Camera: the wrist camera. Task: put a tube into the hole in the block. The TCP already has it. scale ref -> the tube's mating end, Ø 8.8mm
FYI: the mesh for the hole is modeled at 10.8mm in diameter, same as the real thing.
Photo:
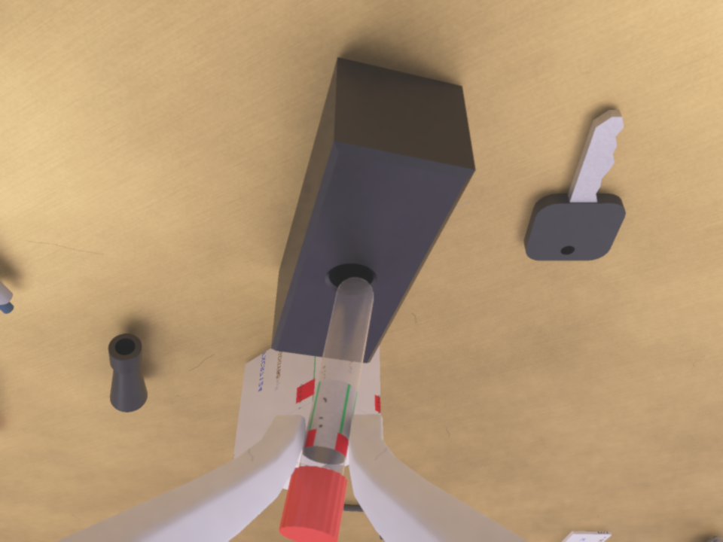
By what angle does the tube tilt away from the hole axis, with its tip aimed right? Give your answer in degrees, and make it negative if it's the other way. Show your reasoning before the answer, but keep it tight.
Tip at (357, 281)
50 mm back along its center line: (317, 489)
If it were straight, that would be at (356, 492)
The difference has a component of 39.6 px left
At about 5.27 px/mm, that's 39.6 / 5.27 = 7.5 mm
Its tail end leans asin(7.5 / 50) = 9° that way, so its tip points right
So: +9
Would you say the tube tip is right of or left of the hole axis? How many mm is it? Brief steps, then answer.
Tip at (357, 281), hole at (351, 279)
Gap along the axis ≈ 0.3 mm
Pushed straight in, it lands at (357, 280)
Its miss has a component of 6.7 px right
Scale that way ≈ 4.21 px/mm
Offset = 6.7 / 4.21 = 1.6 mm
So: right, 1.6 mm
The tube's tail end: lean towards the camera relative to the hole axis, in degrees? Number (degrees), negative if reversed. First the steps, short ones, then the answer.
If it were straight, the tube would be seen about 53° from end-on
It's seen about 54° from end-on
Its tail end leans 54 - 53 = 1° farther from the camera, so its tip points closer to the camera
So: -1
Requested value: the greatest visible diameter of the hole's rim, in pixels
45 px
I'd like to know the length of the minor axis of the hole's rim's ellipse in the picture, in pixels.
27 px
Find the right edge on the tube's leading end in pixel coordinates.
(366, 282)
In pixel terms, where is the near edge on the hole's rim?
(351, 265)
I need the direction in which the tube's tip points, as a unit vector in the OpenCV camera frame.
[0.15, -0.78, 0.61]
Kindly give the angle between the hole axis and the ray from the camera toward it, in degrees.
53°
